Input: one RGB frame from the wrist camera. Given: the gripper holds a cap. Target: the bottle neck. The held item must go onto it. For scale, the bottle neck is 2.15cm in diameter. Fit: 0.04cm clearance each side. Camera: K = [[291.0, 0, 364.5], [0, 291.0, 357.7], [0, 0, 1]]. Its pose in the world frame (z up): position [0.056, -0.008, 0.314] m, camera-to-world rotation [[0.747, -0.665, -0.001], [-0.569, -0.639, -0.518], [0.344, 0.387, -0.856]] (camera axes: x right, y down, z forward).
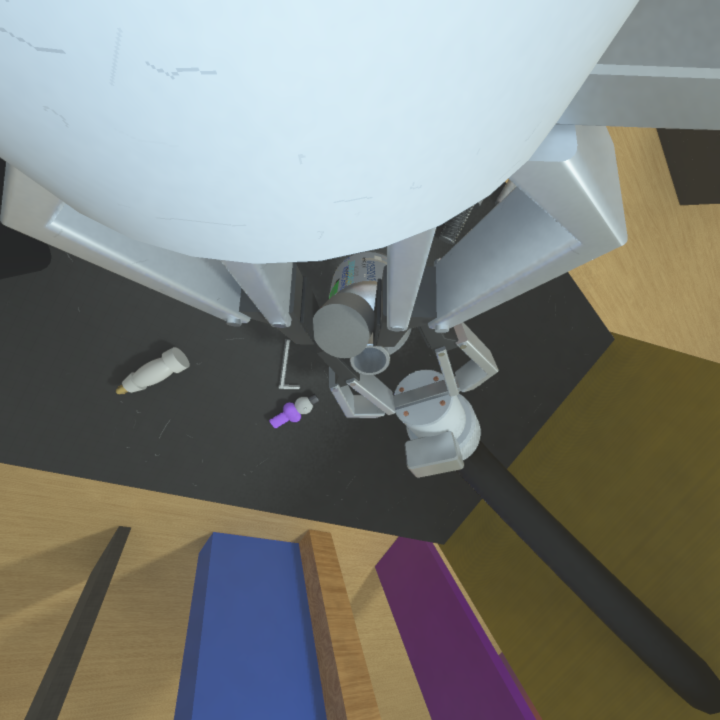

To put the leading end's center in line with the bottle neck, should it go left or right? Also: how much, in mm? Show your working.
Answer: Leading end at (348, 318), bottle neck at (369, 360)
Gap along the axis ≈ 3.6 mm
Pushed straight on, it lands at (349, 314)
Its miss has a component of 21.2 px left
Scale that way ≈ 1.99 px/mm
Offset = 21.2 / 1.99 = 10.7 mm
Answer: Right, 10.7 mm

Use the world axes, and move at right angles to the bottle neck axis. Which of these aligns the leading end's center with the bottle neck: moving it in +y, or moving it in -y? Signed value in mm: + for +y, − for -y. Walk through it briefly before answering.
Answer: Move right ≈ 10.7 mm, along [0.74, -0.59, 0.33]
Move away from the camera ≈ 28.0 mm, along [-0.53, -0.81, -0.24]
y: 10.7 × -0.59 + 28.0 × -0.81 = -29.0 mm
Answer: -29.0

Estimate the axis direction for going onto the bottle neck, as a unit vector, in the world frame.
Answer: [0.41, 0.00, -0.91]

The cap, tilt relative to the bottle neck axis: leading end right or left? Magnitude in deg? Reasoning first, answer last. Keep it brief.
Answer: Leading end at (348, 318)
10 mm back along its center line: (342, 327)
If it were straight, that would be at (348, 330)
The difference has a component of 5.2 px left
At about 2.3 px/mm, that's 5.2 / 2.3 = 2.3 mm
Its rear end leans asin(2.3 / 10) = 13° that way, so its leading end points right
Answer: Right, 13°

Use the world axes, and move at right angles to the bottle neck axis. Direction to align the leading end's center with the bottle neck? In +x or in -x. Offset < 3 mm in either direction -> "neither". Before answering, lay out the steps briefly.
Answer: Move right ≈ 10.7 mm, along [0.74, -0.59, 0.33]
Move away from the camera ≈ 28.0 mm, along [-0.53, -0.81, -0.24]
x: 10.7 × 0.74 + 28.0 × -0.53 = -6.9 mm
Answer: -x

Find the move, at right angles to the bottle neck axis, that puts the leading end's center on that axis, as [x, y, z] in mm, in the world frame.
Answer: [-7.1, -28.9, -3.2]

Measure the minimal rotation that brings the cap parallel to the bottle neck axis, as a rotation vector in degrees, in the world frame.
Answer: [12, 6, 5]

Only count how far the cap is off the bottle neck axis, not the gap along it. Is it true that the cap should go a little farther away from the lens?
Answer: Yes

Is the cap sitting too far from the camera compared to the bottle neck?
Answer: No
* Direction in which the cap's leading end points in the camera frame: [0.22, -0.51, 0.83]
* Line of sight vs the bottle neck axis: 39°
